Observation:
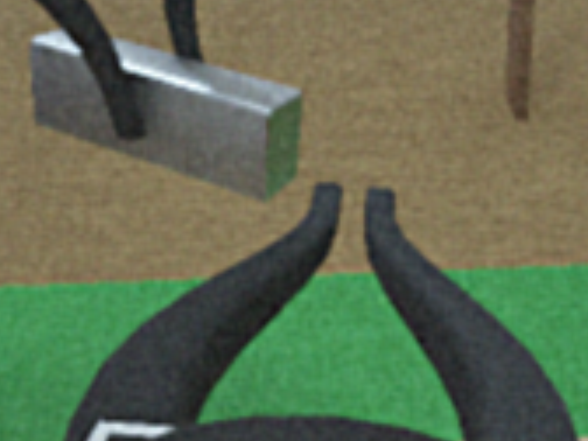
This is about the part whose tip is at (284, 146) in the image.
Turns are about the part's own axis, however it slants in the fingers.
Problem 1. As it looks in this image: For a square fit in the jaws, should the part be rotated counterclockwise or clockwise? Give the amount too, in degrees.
Counterclockwise, 7°
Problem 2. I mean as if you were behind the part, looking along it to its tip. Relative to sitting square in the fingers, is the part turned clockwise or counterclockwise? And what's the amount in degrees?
Counterclockwise, 7°
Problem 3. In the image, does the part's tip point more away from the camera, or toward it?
Toward
